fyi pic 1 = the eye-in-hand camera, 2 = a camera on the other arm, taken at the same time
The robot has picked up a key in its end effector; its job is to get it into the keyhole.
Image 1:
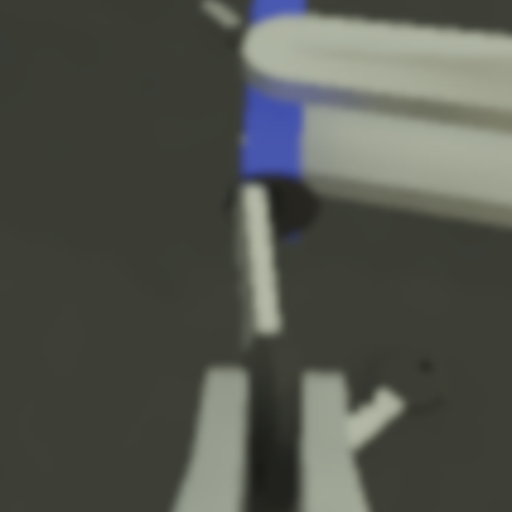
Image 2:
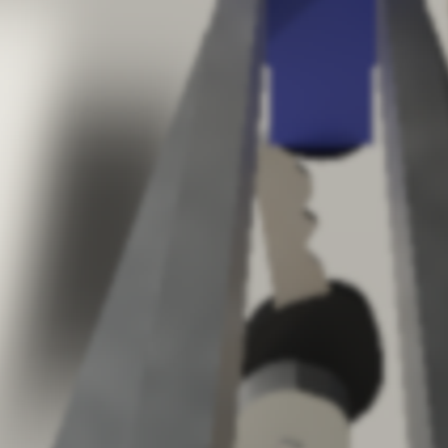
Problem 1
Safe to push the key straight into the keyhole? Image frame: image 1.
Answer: Not yet. Swing the key's rear end 7.2° left and 8.8° to the near side, pivoting on its tip. Roll it 12.5° counterclockwise, as seen from its rear end. Move the key 3.9 mm right and 6.5 mm to the far side. Then slide it straight in.
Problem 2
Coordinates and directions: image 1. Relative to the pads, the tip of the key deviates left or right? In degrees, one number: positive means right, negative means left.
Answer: -7.0
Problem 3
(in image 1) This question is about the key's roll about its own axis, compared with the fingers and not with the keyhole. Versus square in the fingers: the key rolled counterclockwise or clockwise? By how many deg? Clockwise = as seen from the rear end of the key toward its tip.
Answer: 13.0° clockwise
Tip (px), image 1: (246, 188)
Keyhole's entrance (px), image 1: (272, 206)
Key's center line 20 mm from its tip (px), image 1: (258, 315)
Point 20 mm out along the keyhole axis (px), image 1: (268, 315)
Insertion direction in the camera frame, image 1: [0.03, -0.66, 0.75]
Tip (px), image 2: (274, 130)
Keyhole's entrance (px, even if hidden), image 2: (321, 126)
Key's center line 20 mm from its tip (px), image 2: (296, 263)
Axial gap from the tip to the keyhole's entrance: 3.3 mm
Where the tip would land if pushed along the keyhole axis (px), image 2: (274, 109)
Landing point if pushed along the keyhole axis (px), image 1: (247, 172)
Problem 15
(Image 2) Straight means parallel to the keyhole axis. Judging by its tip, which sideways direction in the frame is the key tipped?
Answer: Left
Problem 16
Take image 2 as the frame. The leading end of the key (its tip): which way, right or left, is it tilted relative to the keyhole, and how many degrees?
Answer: Left, 8.7°
